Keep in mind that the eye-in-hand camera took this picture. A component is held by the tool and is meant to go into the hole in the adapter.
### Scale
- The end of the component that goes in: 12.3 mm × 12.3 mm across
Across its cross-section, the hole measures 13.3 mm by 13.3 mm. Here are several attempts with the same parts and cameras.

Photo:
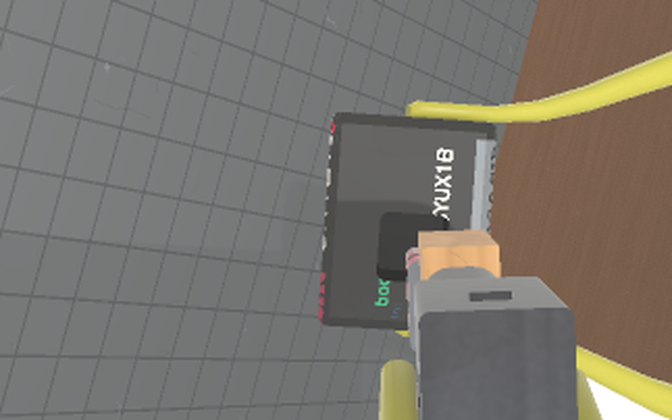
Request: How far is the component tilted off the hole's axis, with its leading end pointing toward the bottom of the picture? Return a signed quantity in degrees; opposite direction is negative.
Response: 0
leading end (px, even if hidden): (447, 285)
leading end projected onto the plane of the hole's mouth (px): (430, 248)

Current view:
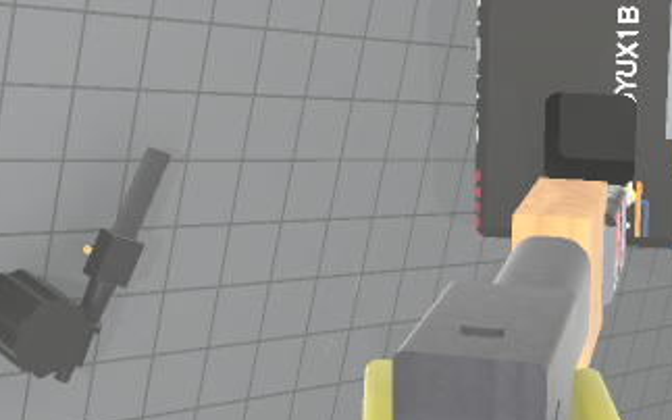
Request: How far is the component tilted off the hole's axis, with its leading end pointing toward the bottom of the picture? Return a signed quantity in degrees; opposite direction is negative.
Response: 1
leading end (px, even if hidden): (585, 220)
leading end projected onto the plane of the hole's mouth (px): (585, 220)

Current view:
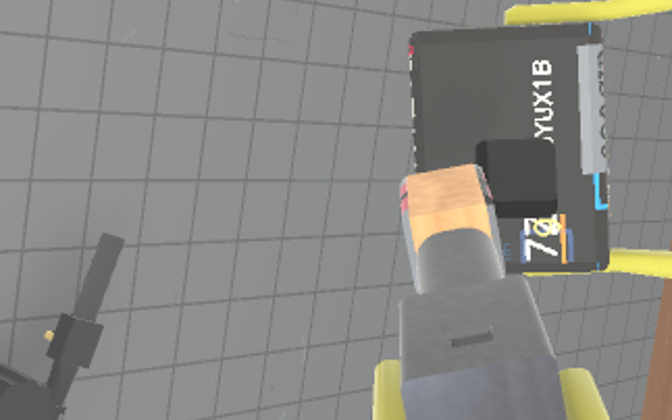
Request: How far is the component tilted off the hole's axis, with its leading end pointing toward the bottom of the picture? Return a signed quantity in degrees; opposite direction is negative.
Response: -5
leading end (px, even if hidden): (446, 206)
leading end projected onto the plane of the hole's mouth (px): (466, 182)

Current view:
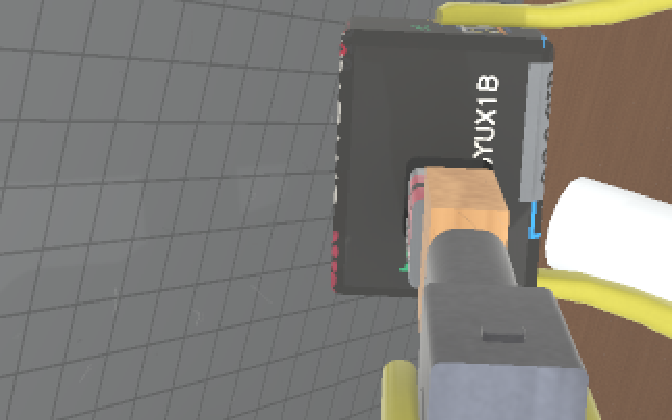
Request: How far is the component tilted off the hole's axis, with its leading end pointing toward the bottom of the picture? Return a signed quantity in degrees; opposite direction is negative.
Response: 0
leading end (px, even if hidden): (448, 206)
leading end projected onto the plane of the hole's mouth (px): (447, 200)

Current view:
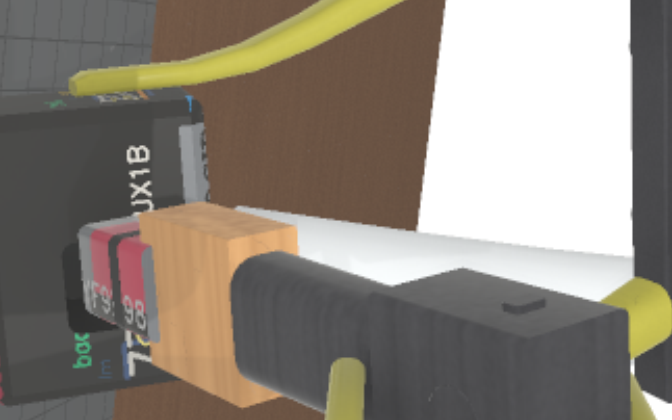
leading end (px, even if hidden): (115, 258)
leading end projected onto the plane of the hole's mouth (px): (113, 253)

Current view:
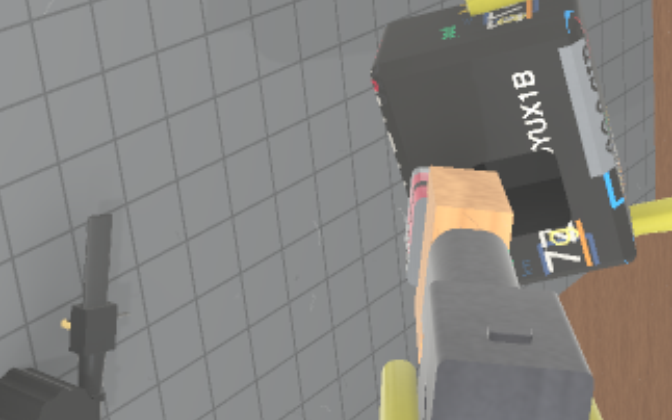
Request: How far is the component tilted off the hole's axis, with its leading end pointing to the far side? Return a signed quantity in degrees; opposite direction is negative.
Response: 12
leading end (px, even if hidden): (449, 206)
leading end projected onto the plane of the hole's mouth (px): (451, 192)

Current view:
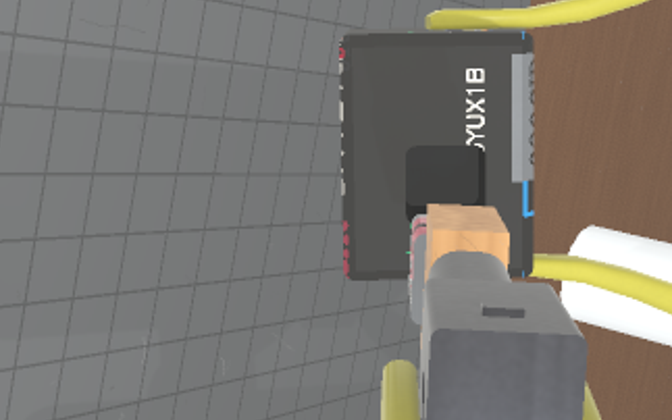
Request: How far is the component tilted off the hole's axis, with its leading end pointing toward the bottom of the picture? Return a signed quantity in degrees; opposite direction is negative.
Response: 2
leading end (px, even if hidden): (451, 253)
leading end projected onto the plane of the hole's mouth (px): (444, 226)
